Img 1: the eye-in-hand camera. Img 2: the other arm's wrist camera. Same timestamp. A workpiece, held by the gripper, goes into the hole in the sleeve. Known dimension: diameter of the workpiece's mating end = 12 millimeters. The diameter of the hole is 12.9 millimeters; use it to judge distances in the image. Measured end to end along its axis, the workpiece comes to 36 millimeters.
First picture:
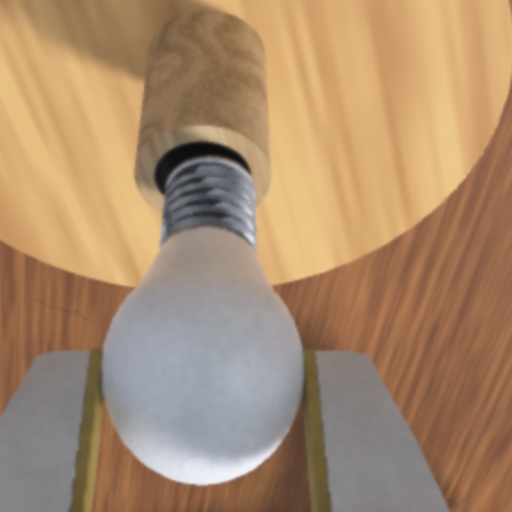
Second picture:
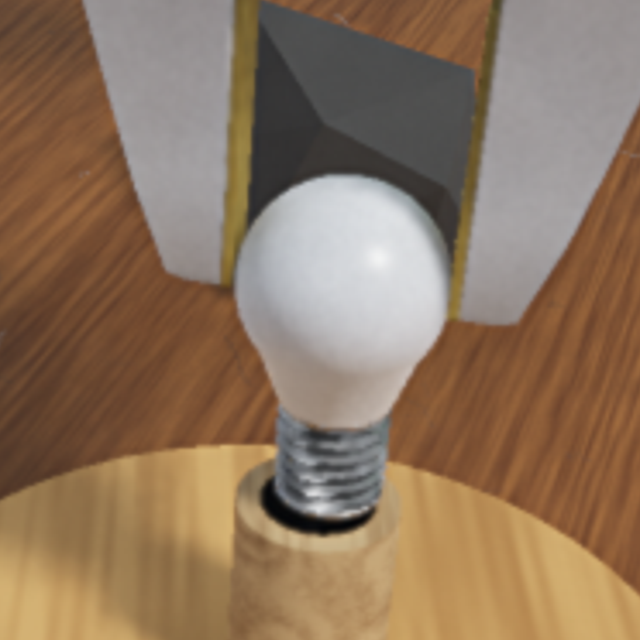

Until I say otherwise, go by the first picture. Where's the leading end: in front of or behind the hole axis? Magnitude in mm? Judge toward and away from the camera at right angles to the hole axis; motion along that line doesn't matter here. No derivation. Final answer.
0.1 mm in front
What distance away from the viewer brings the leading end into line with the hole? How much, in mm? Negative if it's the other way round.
0.1
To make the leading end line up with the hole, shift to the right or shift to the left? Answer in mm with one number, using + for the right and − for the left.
-1.1
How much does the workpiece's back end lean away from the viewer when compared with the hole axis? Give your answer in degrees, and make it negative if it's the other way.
0
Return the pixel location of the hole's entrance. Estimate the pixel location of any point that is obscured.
(202, 176)
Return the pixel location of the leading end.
(210, 186)
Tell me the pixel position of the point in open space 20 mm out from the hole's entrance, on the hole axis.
(198, 308)
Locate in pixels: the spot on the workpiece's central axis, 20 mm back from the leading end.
(204, 321)
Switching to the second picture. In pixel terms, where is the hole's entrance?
(318, 500)
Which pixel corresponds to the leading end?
(329, 488)
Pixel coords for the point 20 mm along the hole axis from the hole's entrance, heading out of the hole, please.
(331, 344)
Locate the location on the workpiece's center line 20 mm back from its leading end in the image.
(339, 330)
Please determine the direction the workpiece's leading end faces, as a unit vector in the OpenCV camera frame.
[-0.01, 0.84, 0.55]
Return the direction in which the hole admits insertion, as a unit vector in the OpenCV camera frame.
[-0.02, 0.83, 0.56]
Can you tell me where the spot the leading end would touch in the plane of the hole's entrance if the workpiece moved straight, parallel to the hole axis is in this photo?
(327, 501)
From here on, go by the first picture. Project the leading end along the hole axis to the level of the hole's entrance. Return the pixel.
(210, 176)
